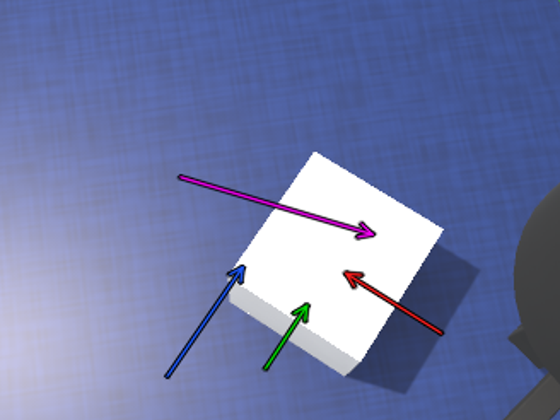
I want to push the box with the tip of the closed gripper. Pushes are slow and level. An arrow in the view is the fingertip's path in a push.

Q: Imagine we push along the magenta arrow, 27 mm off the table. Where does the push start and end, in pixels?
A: From (180, 177) to (372, 234)

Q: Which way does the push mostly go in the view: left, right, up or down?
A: right

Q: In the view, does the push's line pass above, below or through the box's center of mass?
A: Above it

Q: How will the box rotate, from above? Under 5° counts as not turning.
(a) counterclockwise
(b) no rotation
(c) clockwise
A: c
